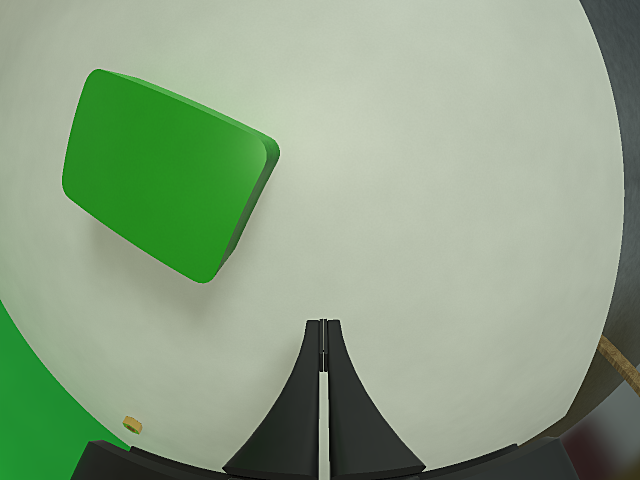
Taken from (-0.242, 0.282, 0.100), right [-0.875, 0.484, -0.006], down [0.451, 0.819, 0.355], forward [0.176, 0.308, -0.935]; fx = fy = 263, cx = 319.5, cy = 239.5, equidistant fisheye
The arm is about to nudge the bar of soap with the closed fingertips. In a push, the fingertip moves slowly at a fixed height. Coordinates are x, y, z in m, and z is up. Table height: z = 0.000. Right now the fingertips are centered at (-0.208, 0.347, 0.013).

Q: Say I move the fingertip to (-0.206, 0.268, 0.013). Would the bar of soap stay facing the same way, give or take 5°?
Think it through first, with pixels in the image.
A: The push goes from (323, 328) to (209, 164).
In the image, it goes mostly up.
The center of mass is at (154, 165).
The push's line passes right of the center of mass.
Pushing up, right of the center of mass, turns it counterclockwise.
Answer: No
